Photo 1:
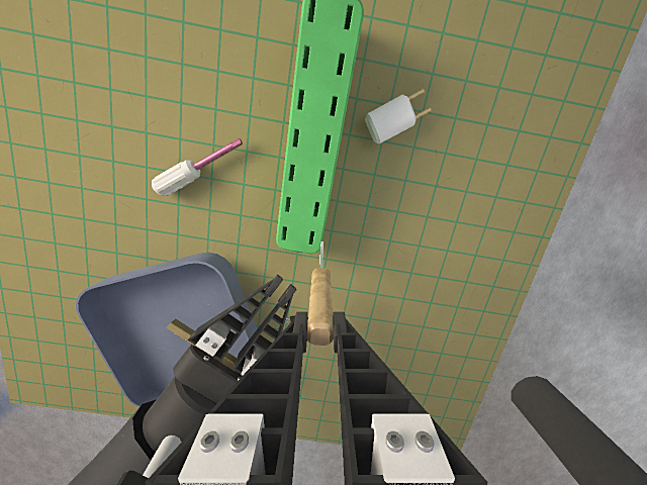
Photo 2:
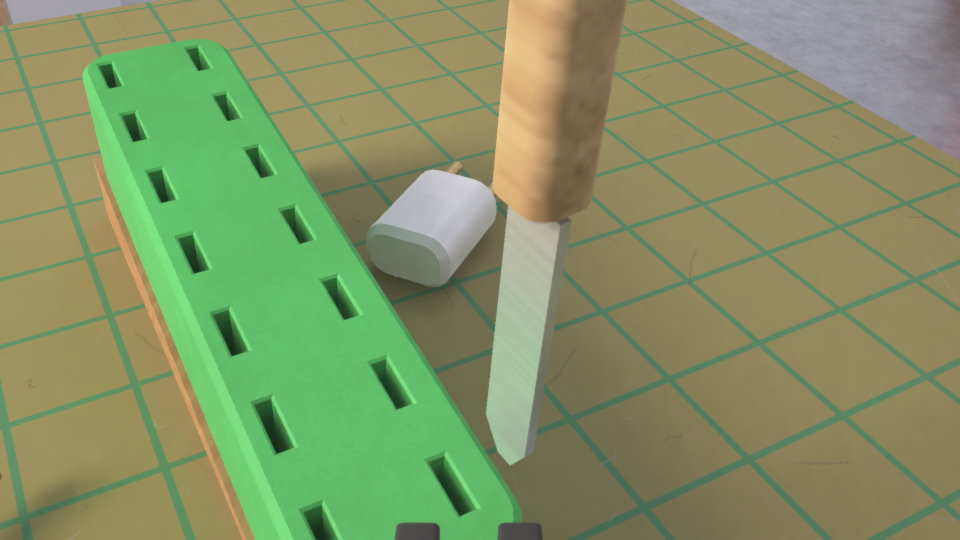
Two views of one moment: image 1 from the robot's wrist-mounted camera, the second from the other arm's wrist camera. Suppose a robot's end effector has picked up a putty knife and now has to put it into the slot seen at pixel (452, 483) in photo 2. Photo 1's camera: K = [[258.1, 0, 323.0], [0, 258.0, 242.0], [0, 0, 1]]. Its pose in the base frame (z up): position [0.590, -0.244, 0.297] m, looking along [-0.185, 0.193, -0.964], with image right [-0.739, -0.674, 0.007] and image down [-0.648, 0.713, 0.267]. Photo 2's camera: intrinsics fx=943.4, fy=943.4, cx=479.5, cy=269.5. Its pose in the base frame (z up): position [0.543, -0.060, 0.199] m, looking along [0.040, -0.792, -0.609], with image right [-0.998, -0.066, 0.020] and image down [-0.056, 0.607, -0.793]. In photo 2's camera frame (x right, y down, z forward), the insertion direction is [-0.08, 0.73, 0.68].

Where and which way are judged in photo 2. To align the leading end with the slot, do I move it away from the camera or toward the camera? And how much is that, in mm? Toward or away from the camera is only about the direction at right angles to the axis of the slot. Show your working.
Photo 2: leading end at (506, 457), slot at (452, 483)
Photo 1: leading end at (321, 244), slot at (311, 238)
Let g be the gap along the axis, d the offset away from photo 2's camera, and s the offset to the right in photo 2
s ≈ 10.4 mm
In photo 2 it looks 6.3 mm out along the axis: 0.56 g + 0.83 d - 0.04 s = 6.3
In photo 1 it looks 4.8 mm out along the axis: 0.36 g - 0.76 d + 0.54 s = 4.8
Solving: g = 6.1 mm, d = 4.0 mm
So: toward, 4.0 mm
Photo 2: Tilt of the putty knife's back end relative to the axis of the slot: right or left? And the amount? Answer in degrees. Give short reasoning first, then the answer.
Leading end at (506, 457)
50 mm back along its center line: (530, 277)
If it were straight, that would be at (533, 284)
The difference has a component of 4.0 px left
At about 5.84 px/mm, that's 4.0 / 5.84 = 0.7 mm
Its back end leans asin(0.7 / 50) = 1° that way, so its leading end points right
So: left, 1°
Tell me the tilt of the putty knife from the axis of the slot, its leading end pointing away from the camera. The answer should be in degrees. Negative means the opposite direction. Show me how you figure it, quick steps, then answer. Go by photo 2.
If it were straight, the putty knife would be seen about 36° from end-on
It's seen about 38° from end-on
Its back end leans 38 - 36 = 2° away from the camera, so its leading end points toward the camera
So: -2
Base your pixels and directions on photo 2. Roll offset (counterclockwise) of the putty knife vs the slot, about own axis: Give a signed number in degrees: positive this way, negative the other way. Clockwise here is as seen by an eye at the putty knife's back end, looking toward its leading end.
7
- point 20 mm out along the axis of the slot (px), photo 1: (310, 245)
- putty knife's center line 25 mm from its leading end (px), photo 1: (321, 254)
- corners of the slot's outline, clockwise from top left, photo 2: (427, 460), (444, 453), (477, 507), (459, 514)
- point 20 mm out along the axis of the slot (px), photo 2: (457, 424)
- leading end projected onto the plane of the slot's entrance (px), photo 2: (503, 474)
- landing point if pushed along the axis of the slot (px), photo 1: (321, 242)
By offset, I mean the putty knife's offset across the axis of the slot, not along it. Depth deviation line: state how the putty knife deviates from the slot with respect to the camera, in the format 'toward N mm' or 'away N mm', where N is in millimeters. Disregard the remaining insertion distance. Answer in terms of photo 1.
away 3.4 mm
